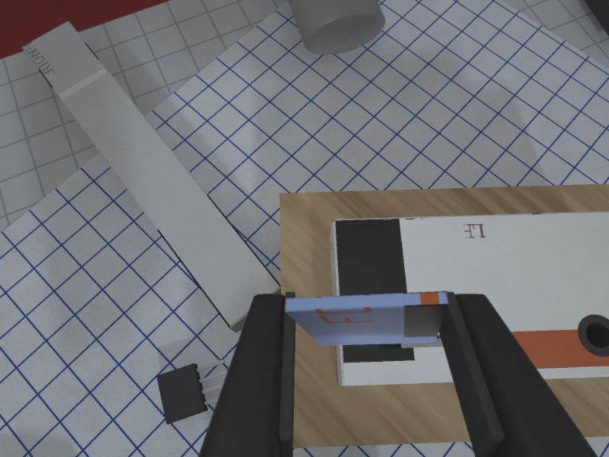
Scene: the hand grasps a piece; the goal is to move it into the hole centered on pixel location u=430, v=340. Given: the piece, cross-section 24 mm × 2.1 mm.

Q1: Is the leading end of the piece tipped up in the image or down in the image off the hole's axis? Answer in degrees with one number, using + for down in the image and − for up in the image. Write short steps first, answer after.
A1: Leading end at x=376, y=339
30 mm back along its center line: x=364, y=304
If it were straight, that would be at x=407, y=322
The difference has a component of 18.1 px up in the image
At about 6.73 px/mm, that's 18.1 / 6.73 = 2.7 mm
Its tail end leans asin(2.7 / 30) = 5° that way, so its leading end points down in the image
So: 5
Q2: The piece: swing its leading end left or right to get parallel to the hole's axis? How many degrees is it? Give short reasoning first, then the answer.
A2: Leading end at x=376, y=339
30 mm back along its center line: x=364, y=304
If it were straight, that would be at x=407, y=322
The difference has a component of 41.2 px left
At about 6.64 px/mm, that's 41.2 / 6.64 = 6.2 mm
Its tail end leans asin(6.2 / 30) = 12° that way, so its leading end points right
So: left, 12°
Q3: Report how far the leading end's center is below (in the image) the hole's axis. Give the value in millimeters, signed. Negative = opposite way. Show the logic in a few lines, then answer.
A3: Leading end at x=376, y=339, hole at x=430, y=340
Gap along the axis ≈ 10.5 mm
Pushed straight in, it lands at x=369, y=343
Its miss has a component of 2.2 px down in the image
Scale that way ≈ 4.37 px/mm
Offset = 2.2 / 4.37 = 0.5 mm
So: 0.5
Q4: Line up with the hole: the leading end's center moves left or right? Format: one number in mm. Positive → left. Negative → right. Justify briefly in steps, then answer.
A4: Leading end at x=376, y=339, hole at x=430, y=340
Gap along the axis ≈ 10.5 mm
Pushed straight in, it lands at x=369, y=343
Its miss has a component of 61.3 px left
Scale that way ≈ 4.22 px/mm
Offset = 61.3 / 4.22 = 14.5 mm
So: -14.5
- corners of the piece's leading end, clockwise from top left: x=320, y=335, x=433, y=332, x=434, y=342, x=320, y=345
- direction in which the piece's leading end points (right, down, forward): [0.20, 0.41, 0.89]
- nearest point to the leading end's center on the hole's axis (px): x=443, y=336
